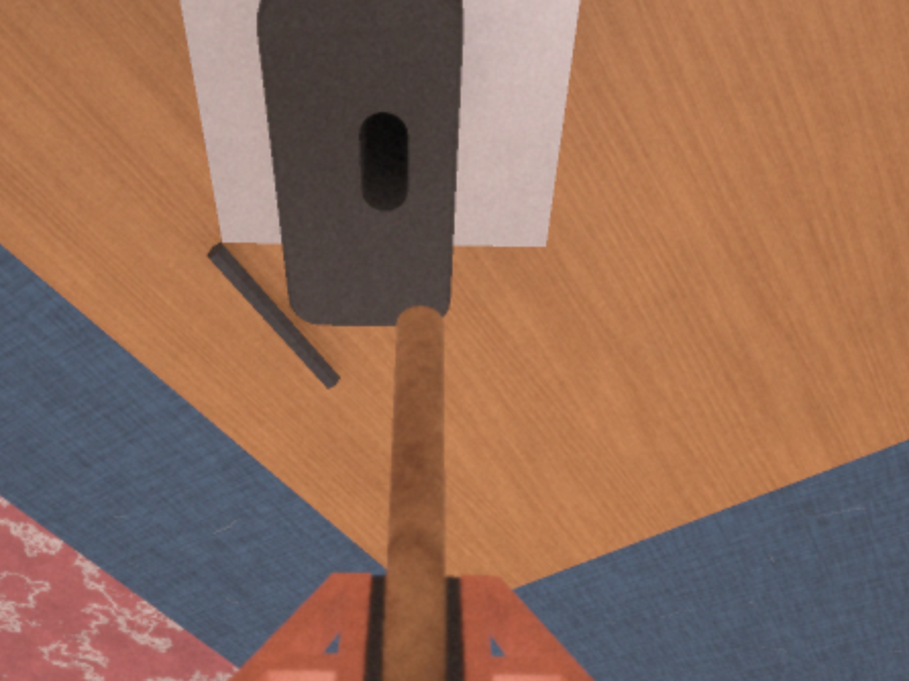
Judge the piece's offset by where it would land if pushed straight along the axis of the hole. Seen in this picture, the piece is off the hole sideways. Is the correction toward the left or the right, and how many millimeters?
Toward the left, 6 mm
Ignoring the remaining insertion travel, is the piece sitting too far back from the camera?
No.
